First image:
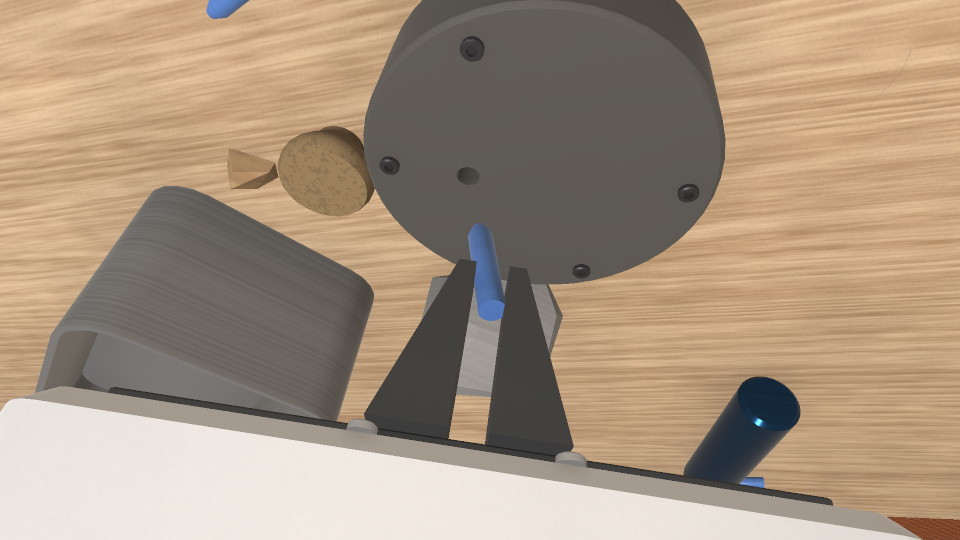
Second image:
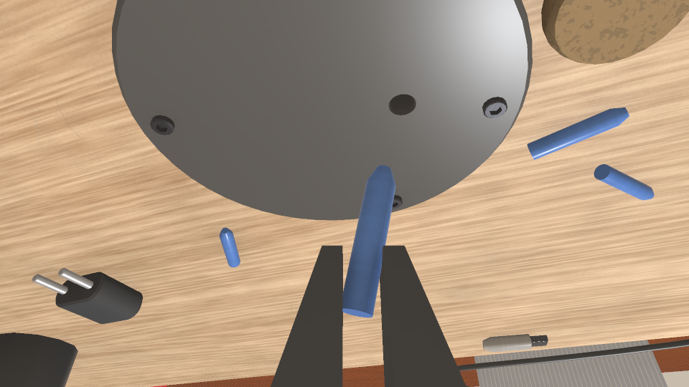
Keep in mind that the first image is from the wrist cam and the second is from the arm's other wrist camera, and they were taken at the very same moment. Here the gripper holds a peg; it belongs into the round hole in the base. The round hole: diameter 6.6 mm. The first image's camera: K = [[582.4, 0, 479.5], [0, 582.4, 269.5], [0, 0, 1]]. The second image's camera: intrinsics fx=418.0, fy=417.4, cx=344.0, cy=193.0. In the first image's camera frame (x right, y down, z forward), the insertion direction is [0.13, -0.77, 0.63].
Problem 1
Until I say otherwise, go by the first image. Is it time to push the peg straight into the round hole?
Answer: Not yet. Tilt the peg's tail end 11° left and 12° to the far side, pivoting on its tip. Shift the peg 5.5 mm left and 1.1 mm to the far side. Then push it straight in.
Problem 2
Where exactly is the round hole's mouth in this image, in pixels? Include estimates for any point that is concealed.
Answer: [468, 176]
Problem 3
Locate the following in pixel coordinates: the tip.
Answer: [478, 227]
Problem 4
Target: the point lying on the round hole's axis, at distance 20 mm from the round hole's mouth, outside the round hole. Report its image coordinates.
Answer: [457, 227]
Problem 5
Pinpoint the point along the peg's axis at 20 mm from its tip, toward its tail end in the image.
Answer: [487, 278]
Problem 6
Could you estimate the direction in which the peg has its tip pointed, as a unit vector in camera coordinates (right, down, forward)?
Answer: [-0.10, -0.64, 0.76]
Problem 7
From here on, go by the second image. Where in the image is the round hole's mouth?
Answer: [402, 105]
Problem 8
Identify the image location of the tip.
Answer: [384, 169]
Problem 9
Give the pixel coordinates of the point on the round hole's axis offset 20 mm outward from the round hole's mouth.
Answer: [410, 167]
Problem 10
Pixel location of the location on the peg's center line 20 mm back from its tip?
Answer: [366, 256]
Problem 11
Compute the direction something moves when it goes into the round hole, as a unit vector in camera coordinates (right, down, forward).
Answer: [0.00, -0.80, 0.60]
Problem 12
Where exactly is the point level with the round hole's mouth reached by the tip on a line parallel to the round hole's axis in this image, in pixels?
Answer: [379, 107]
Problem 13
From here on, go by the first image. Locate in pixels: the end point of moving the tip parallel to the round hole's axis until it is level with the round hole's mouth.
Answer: [487, 177]
